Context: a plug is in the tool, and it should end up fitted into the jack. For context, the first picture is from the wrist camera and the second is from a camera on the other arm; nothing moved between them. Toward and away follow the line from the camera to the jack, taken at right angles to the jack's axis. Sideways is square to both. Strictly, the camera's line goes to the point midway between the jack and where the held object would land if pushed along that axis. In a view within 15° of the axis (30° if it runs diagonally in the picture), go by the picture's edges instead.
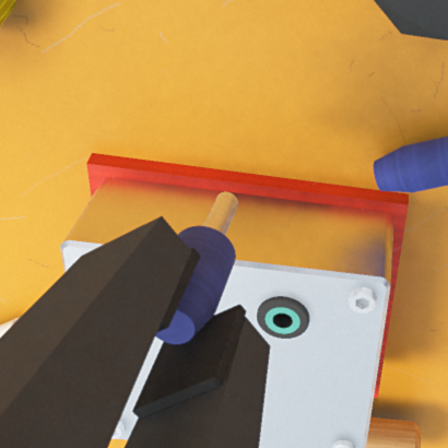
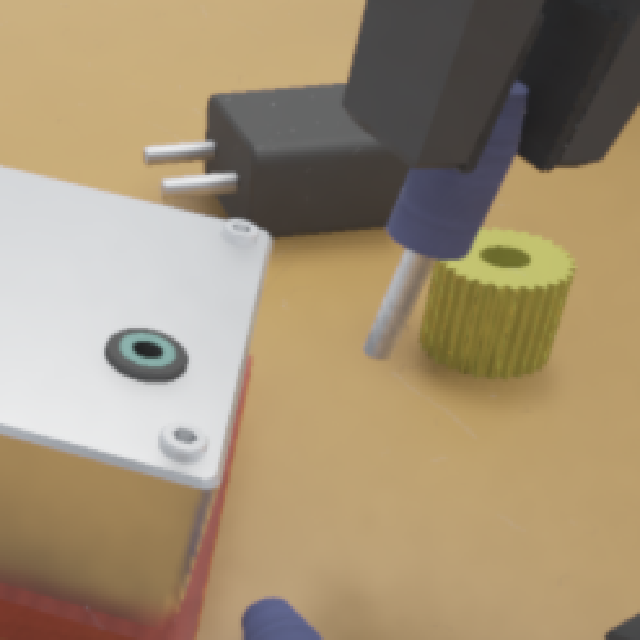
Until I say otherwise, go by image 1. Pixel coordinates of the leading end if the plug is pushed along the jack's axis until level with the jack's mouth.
[229, 196]

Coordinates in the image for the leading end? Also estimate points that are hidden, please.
[228, 199]

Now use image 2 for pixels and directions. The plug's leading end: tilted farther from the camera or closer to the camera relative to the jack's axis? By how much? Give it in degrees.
1.2° closer

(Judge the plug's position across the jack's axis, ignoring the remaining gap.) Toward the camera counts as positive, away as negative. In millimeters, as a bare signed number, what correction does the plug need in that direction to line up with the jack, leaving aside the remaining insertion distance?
12.9

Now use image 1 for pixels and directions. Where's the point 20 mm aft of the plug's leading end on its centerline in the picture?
[201, 258]

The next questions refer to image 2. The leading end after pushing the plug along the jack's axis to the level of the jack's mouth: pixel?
[373, 362]

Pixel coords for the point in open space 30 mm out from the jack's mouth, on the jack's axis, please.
[197, 136]

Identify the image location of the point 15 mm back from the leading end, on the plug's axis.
[418, 259]

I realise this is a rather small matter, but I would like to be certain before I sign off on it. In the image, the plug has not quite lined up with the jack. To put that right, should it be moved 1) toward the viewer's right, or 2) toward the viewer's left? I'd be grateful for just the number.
2

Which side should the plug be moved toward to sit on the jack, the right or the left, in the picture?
left

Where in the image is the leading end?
[375, 355]

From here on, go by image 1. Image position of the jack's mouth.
[282, 320]

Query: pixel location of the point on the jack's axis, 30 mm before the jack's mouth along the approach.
[259, 425]

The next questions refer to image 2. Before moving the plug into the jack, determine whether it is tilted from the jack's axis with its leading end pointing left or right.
Left

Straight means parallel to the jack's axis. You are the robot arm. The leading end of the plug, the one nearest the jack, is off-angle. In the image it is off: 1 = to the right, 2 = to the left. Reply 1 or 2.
2

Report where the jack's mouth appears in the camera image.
[147, 349]
